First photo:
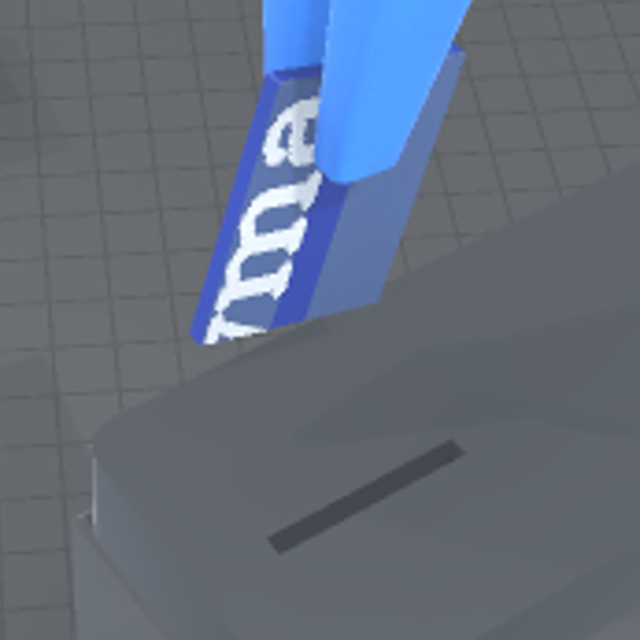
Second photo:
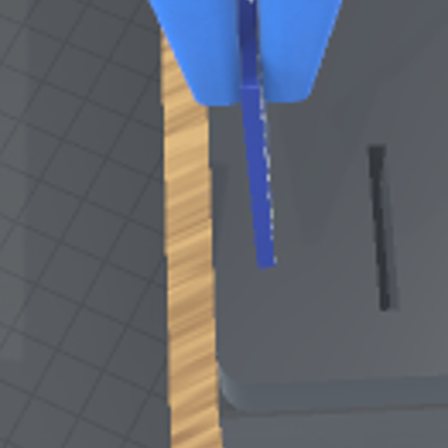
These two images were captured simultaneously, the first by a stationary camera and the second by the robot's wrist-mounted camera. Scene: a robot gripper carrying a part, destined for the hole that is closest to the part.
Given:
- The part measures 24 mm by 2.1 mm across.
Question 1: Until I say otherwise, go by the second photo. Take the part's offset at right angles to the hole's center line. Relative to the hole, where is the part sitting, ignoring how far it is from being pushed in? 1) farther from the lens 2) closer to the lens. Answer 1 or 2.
2
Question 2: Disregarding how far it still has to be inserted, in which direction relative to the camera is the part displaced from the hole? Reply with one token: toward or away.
toward
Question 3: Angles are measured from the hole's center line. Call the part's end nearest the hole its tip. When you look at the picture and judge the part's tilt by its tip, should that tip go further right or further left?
The tip should go further left.
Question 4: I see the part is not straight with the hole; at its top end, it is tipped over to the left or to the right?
It is tipped to the left.
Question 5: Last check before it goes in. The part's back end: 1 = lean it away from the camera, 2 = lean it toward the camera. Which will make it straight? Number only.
2
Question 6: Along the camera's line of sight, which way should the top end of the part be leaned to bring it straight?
Toward the camera
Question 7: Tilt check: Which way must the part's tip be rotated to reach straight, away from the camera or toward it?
The tip must be rotated 15.6° away from the camera.
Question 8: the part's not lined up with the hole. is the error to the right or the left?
to the left
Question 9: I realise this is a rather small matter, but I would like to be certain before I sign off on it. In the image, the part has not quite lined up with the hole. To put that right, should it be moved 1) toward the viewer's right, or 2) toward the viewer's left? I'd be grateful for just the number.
1
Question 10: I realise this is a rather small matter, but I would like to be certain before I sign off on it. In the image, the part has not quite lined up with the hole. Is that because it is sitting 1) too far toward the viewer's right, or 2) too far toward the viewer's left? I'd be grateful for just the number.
2
